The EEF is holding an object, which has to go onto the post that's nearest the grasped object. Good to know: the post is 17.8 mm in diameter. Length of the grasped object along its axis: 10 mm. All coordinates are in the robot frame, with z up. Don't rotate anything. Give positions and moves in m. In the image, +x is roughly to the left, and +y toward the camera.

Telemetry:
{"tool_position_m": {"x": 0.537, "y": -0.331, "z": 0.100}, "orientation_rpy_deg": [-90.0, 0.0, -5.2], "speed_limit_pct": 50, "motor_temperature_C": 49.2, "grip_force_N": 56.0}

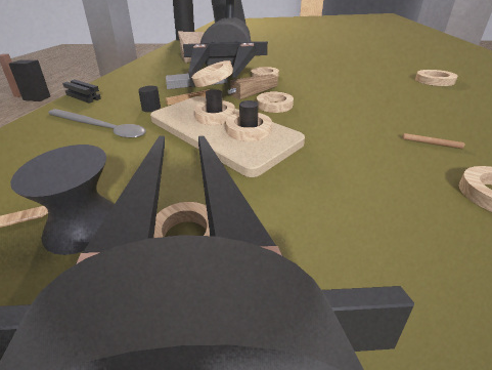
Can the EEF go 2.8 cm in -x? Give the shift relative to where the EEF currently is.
{"x": -0.028, "y": 0.000, "z": 0.000}
